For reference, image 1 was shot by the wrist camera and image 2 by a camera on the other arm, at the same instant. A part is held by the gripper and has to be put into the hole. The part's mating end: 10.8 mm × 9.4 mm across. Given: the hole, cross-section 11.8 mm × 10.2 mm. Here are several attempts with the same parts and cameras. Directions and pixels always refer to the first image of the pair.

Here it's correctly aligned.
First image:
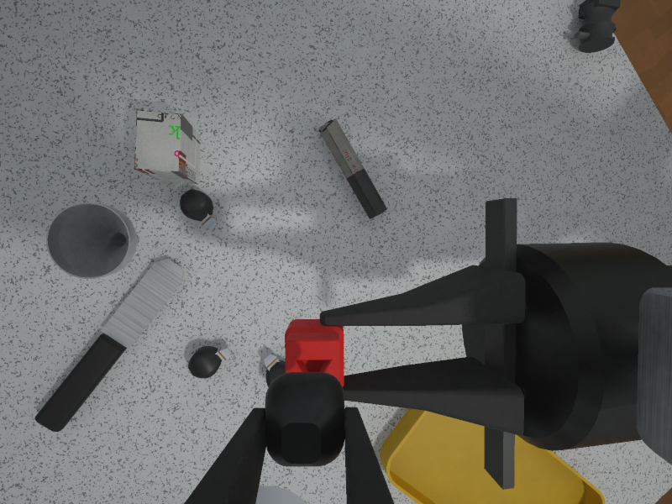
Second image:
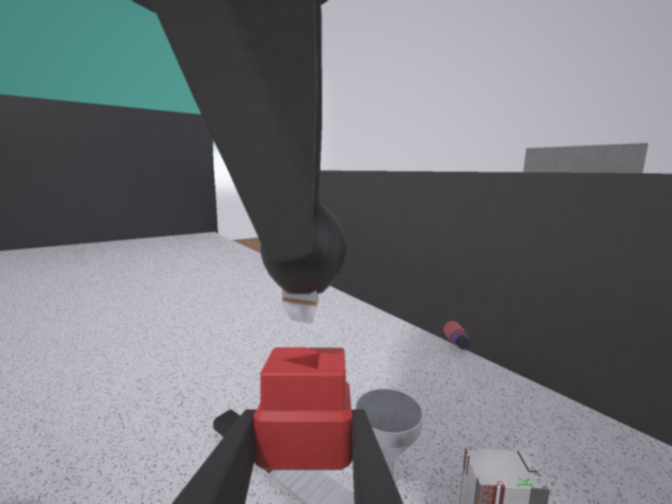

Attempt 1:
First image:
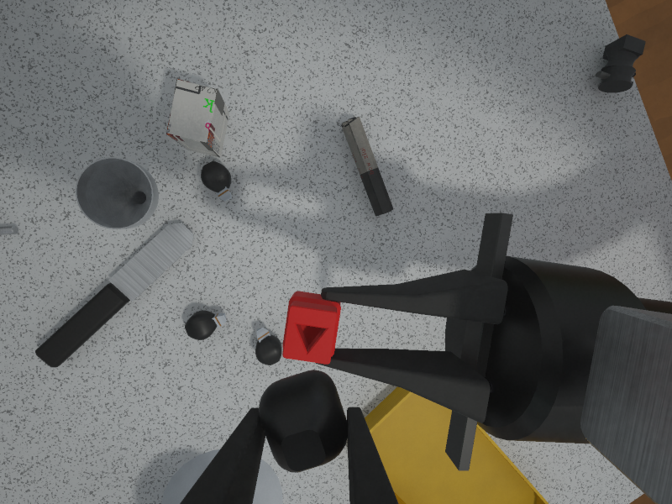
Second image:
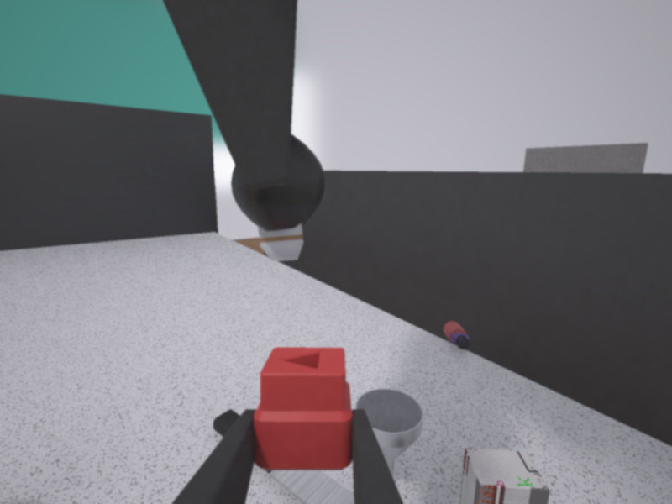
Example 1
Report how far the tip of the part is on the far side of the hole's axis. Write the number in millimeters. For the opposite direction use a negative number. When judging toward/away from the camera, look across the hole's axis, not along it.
+5

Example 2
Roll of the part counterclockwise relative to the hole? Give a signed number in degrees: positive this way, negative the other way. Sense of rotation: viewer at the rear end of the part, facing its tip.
+25
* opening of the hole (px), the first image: [309, 335]
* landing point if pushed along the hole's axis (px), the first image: [311, 347]
